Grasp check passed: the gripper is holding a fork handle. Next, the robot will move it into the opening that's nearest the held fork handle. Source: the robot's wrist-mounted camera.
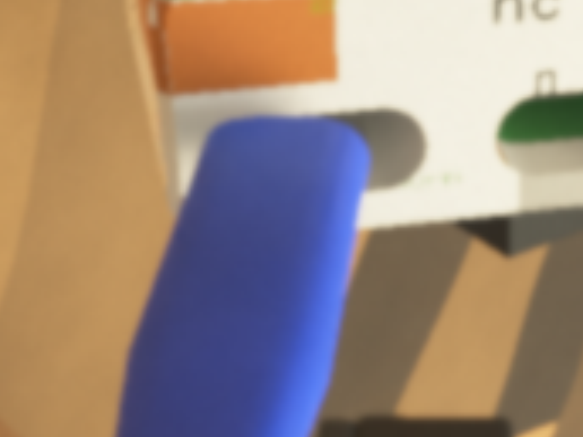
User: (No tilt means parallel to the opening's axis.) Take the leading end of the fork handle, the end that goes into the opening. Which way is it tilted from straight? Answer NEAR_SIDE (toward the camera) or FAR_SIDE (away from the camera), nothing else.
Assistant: FAR_SIDE
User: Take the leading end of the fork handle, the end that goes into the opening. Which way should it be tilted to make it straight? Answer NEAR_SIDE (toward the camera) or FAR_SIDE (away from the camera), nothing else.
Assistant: NEAR_SIDE
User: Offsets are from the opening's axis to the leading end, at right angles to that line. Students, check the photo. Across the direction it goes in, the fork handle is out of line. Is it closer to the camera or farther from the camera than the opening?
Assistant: Closer
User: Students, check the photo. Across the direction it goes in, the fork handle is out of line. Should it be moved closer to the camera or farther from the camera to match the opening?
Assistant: Farther
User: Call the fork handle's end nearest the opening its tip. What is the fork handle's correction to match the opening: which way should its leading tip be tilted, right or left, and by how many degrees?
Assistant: Left, 14 degrees
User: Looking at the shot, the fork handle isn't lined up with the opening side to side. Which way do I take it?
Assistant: Right
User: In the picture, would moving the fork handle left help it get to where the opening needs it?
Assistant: No
